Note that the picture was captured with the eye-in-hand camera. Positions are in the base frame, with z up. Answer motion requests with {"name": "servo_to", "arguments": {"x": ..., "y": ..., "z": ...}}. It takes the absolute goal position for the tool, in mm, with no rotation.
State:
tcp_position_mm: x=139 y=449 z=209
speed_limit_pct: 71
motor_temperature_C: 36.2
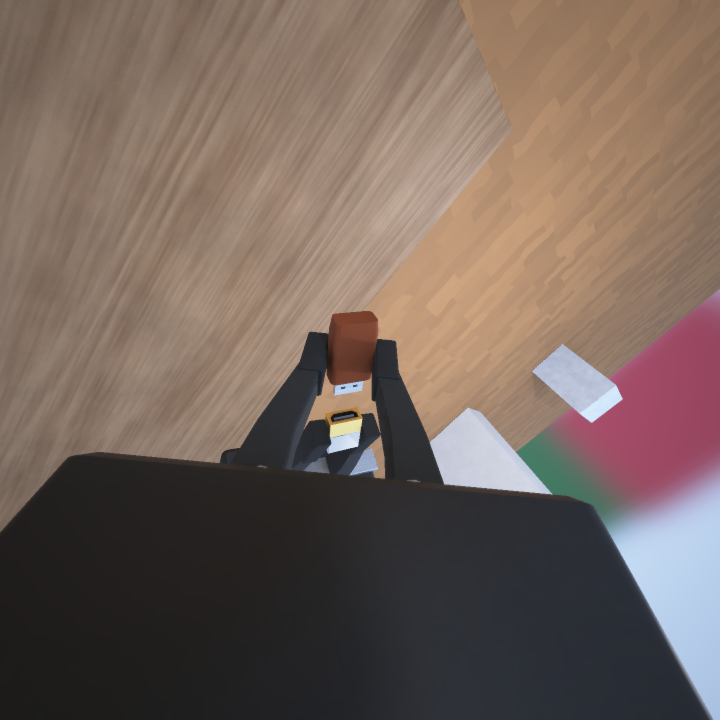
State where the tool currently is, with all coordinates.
x=139 y=449 z=209

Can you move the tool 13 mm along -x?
{"name": "servo_to", "arguments": {"x": 126, "y": 449, "z": 209}}
